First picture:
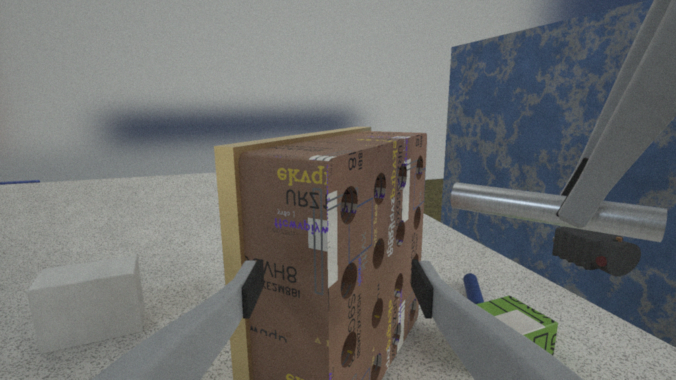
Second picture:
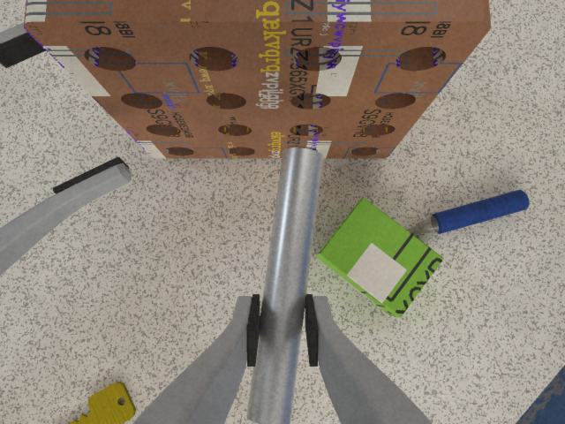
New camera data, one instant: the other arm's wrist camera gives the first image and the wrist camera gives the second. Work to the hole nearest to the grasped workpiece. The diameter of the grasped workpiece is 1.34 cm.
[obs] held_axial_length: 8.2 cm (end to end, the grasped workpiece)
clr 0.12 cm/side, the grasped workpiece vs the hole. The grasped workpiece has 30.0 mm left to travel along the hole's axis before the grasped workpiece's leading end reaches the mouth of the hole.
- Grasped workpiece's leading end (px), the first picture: [455, 195]
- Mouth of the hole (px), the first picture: [402, 176]
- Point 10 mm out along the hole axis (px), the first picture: [420, 178]
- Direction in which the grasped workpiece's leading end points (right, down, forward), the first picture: [-0.81, -0.14, 0.57]
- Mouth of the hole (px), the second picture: [317, 59]
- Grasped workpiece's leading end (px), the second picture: [302, 154]
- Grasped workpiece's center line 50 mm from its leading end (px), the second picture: [282, 308]
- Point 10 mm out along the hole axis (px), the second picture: [317, 88]
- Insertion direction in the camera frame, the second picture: [0.00, -0.99, 0.17]
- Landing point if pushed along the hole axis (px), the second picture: [302, 68]
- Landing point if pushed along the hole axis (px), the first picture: [399, 189]
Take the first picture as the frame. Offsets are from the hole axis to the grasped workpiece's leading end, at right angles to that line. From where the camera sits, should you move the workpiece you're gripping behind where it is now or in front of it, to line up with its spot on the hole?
Behind
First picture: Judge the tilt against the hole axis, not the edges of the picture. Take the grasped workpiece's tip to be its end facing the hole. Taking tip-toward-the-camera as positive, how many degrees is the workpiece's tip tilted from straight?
-7 degrees
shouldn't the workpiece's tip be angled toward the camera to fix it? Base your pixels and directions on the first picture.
yes
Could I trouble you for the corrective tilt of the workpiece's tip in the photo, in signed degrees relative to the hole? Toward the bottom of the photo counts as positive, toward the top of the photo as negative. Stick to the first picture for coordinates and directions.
+2°
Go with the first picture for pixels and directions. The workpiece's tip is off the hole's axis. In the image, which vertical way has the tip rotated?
Up
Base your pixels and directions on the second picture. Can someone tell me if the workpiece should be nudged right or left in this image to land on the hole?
It should be nudged right.
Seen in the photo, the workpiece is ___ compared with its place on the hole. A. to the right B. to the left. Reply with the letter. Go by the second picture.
B
